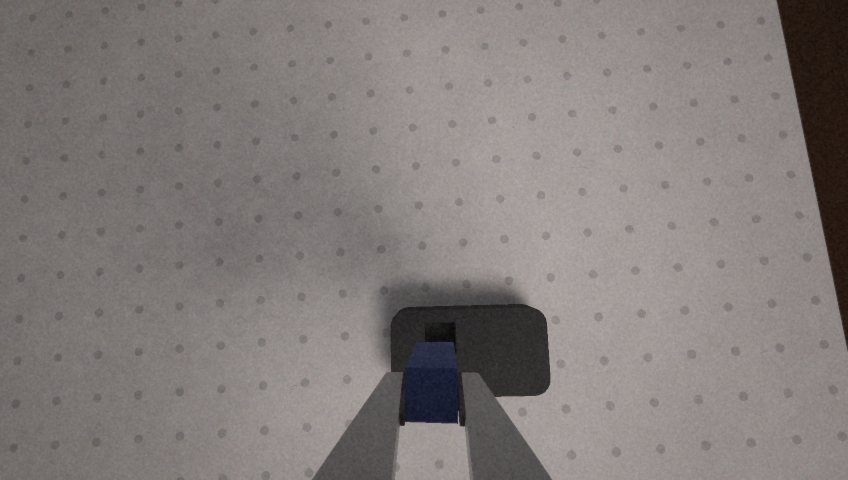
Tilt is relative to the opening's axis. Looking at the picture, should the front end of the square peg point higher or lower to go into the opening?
higher
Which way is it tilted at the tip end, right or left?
right
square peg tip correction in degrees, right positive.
-2
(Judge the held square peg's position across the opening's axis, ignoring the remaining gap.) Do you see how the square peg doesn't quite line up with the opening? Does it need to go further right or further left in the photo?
It needs to go further right.
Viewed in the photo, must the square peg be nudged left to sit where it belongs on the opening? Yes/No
No
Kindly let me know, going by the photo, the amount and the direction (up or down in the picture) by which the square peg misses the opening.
Down, 2 mm
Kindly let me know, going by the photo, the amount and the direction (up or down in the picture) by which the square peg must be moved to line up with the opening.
Up, 2 mm
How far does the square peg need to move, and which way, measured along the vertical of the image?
2 mm toward the top
